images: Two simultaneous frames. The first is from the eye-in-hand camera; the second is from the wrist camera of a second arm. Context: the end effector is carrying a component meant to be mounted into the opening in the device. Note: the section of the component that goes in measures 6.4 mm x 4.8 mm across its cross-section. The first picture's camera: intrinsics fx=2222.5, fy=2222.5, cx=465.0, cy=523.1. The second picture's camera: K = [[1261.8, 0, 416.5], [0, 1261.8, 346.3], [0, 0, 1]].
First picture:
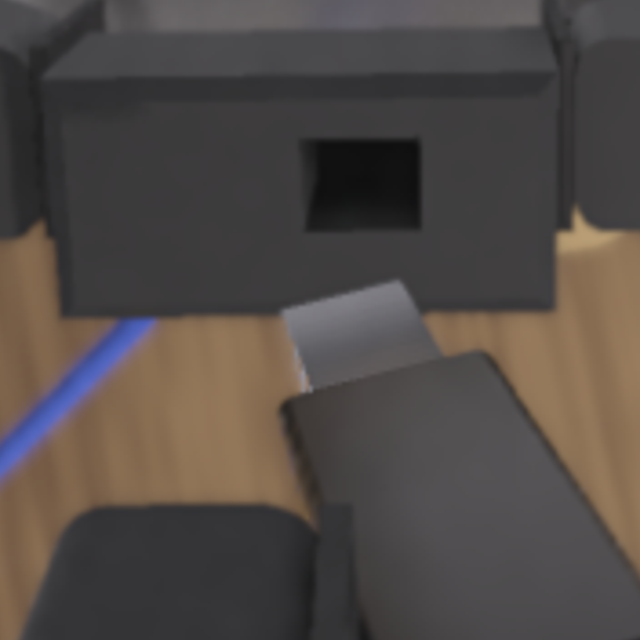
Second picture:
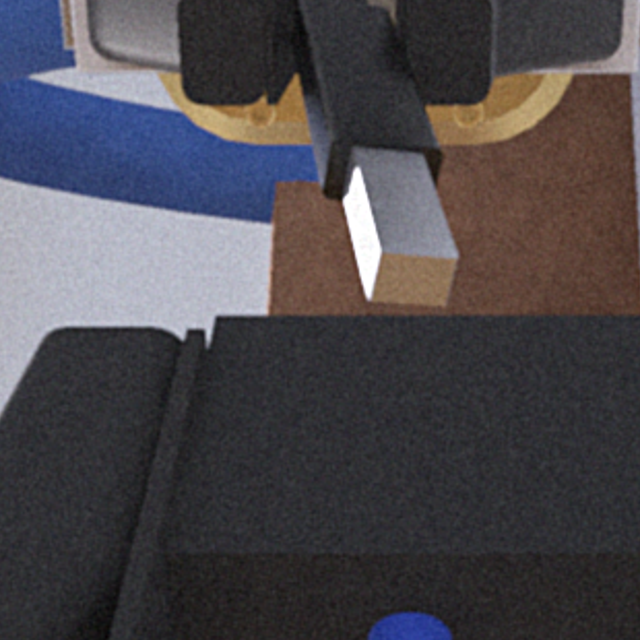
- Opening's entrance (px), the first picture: (361, 185)
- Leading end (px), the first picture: (350, 336)
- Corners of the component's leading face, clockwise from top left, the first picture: (280, 308), (398, 279), (417, 364), (301, 393)
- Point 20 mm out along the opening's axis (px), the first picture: (348, 263)
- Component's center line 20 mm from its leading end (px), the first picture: (406, 453)
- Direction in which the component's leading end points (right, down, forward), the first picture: [-0.17, -0.34, 0.92]
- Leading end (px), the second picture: (413, 279)
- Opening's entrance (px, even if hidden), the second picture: (411, 384)
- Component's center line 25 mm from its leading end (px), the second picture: (371, 135)
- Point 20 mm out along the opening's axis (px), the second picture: (412, 224)
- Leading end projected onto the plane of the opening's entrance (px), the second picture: (413, 434)
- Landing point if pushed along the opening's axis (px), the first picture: (361, 255)
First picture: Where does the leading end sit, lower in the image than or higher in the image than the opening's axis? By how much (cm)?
0.43 cm lower
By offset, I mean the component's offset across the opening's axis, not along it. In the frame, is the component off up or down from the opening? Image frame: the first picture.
down
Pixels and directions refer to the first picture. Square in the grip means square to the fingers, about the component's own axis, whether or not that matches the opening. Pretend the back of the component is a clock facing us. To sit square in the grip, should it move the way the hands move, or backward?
It should move the way the hands move, 11°.
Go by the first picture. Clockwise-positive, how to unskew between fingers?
+11°
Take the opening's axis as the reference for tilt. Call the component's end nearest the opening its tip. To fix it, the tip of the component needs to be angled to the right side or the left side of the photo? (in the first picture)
It needs to be angled to the right side.
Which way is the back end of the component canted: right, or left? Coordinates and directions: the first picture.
It's canted right.
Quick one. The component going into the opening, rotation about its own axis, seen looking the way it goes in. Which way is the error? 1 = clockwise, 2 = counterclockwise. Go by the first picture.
2
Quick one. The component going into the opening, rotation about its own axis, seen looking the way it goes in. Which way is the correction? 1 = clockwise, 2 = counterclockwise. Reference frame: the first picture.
1
